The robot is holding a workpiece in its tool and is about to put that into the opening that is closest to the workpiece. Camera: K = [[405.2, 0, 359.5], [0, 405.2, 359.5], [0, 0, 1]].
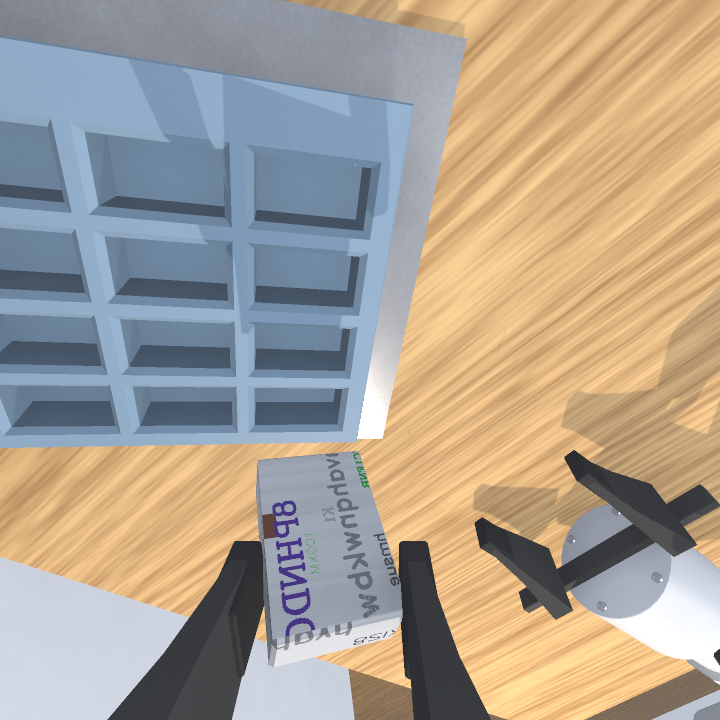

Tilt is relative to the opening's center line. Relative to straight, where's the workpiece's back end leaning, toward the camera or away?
It's leaning away from the camera.
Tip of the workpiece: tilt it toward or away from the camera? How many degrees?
Away, 8°
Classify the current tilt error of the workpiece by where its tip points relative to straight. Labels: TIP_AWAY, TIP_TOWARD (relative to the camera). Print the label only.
TIP_TOWARD
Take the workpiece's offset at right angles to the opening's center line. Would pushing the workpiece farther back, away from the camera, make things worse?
No
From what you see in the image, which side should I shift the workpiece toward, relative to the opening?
The left
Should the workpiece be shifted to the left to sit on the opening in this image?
Yes
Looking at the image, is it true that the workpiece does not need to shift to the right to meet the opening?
Yes
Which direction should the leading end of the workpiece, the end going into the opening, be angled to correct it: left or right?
right
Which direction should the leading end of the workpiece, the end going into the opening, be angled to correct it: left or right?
right
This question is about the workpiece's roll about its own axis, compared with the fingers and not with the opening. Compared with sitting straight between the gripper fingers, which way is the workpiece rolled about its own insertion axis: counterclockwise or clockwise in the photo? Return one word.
clockwise
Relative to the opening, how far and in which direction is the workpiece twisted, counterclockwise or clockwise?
It's twisted 2° clockwise.
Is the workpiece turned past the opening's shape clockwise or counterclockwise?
clockwise
